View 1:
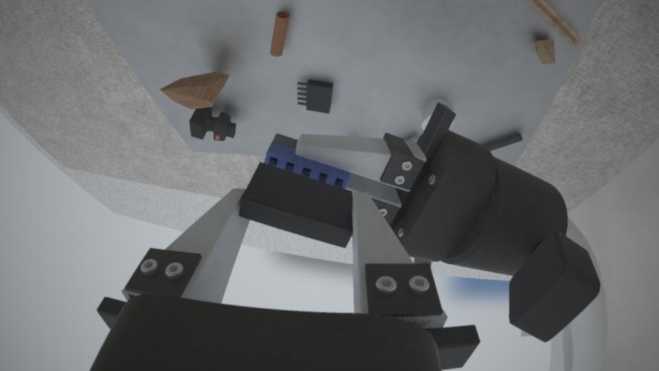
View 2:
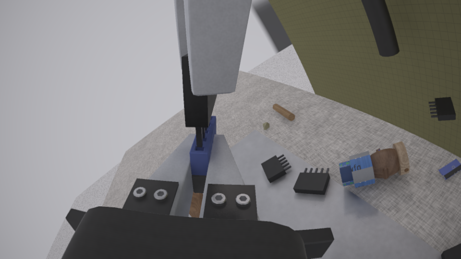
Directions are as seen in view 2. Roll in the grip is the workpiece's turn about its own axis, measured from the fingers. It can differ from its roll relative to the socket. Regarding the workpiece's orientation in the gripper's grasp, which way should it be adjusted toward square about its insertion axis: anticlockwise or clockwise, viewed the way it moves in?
Anticlockwise
